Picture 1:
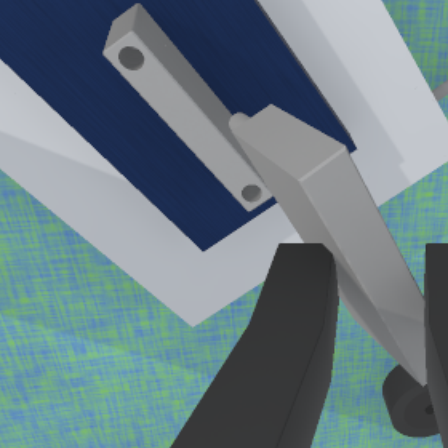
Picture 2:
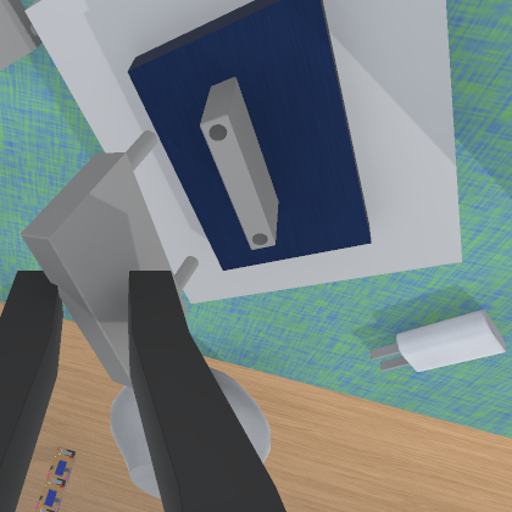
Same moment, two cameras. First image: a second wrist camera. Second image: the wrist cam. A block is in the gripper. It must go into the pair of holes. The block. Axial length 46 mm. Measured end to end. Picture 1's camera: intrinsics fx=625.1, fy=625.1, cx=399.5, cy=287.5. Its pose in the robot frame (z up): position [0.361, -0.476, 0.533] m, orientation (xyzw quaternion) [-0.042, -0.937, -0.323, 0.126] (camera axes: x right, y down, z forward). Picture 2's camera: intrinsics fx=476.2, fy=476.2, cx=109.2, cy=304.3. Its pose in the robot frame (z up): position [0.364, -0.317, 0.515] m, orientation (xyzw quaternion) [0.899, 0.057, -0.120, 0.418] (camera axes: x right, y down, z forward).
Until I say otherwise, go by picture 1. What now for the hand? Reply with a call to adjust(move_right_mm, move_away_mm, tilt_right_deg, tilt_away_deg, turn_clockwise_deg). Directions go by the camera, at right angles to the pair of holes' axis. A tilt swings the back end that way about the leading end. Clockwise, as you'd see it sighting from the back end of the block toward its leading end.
adjust(-18.5, -8.4, -17, 7, -7)
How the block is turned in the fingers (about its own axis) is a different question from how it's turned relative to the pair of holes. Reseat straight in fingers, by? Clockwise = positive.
+25°
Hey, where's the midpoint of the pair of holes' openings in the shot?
(197, 131)
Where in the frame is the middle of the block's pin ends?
(288, 200)
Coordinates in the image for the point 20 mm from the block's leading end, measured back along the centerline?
(326, 232)
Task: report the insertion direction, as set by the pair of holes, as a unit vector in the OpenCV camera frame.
[-0.26, -0.59, 0.76]
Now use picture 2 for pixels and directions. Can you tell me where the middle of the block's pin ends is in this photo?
(174, 204)
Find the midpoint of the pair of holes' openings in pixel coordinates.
(240, 190)
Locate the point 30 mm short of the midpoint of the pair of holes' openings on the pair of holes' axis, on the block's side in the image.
(231, 252)
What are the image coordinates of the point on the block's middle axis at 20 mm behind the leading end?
(139, 251)
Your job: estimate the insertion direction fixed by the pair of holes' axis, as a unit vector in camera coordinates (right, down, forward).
[0.26, -0.74, 0.62]
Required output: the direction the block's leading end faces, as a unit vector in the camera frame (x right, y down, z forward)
[0.53, -0.72, 0.46]
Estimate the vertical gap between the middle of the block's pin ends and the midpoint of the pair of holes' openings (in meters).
0.0242
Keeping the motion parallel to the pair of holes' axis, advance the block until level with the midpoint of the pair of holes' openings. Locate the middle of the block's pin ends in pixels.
(187, 158)
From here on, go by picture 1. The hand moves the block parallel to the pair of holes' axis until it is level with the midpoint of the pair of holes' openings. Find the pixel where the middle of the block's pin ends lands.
(276, 155)
